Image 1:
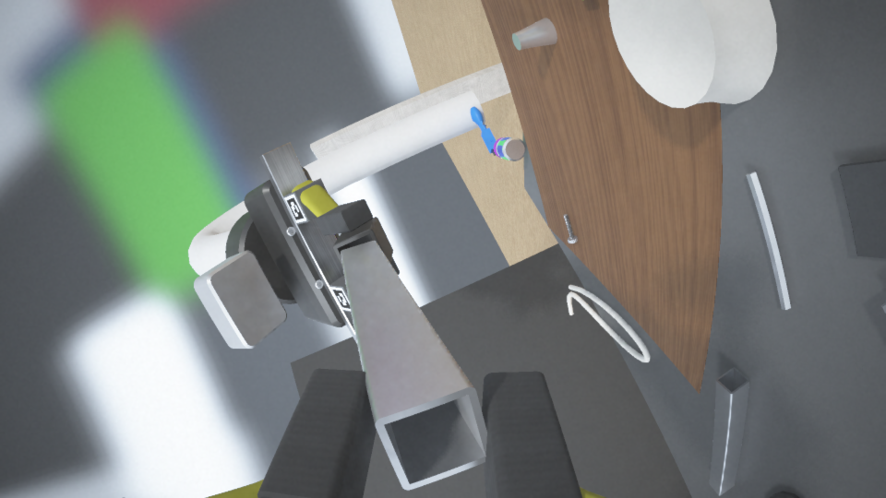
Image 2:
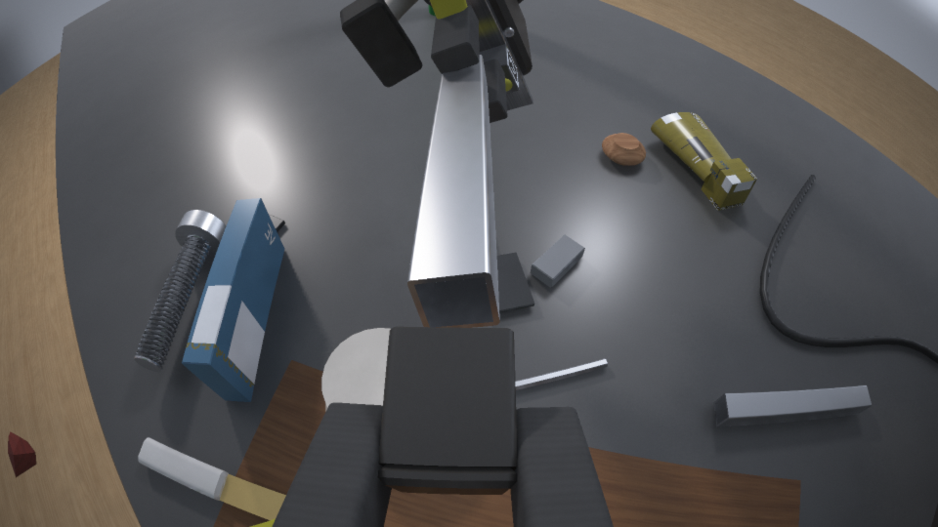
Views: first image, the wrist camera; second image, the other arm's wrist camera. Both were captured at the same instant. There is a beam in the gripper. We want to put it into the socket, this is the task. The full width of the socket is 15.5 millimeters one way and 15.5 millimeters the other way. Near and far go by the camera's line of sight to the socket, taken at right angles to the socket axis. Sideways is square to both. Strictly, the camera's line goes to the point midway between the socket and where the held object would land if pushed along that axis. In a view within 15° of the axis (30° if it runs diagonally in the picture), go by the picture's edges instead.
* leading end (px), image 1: [363, 262]
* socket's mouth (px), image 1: [361, 257]
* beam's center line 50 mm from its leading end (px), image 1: [378, 302]
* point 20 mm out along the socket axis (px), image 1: [354, 273]
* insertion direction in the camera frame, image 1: [-0.05, -0.29, 0.95]
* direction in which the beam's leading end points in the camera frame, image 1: [-0.27, -0.19, 0.94]
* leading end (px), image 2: [455, 304]
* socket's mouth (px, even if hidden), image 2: [453, 349]
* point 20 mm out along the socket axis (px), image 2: [456, 251]
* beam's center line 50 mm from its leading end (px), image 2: [461, 161]
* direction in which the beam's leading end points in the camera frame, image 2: [-0.01, 0.70, -0.72]
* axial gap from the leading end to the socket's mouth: 10 mm
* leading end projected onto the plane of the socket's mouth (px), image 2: [454, 354]
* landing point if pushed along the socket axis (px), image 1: [366, 255]
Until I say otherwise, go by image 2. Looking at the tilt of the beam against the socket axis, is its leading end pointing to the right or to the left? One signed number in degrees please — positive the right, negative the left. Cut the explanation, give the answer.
-1
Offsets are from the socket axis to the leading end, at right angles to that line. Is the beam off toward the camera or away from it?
away
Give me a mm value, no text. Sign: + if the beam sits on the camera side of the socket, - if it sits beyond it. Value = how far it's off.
-2
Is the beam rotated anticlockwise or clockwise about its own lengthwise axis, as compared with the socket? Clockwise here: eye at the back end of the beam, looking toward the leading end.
clockwise
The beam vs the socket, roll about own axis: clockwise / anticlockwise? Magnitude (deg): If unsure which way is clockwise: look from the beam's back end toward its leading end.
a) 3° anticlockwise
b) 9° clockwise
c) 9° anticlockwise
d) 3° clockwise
b
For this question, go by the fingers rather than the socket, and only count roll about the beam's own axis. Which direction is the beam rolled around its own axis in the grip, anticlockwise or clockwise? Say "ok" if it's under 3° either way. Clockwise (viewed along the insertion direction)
anticlockwise
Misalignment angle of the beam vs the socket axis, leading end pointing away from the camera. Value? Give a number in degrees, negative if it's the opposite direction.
-13
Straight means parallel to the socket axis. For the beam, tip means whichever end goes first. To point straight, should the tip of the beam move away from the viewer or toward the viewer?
away
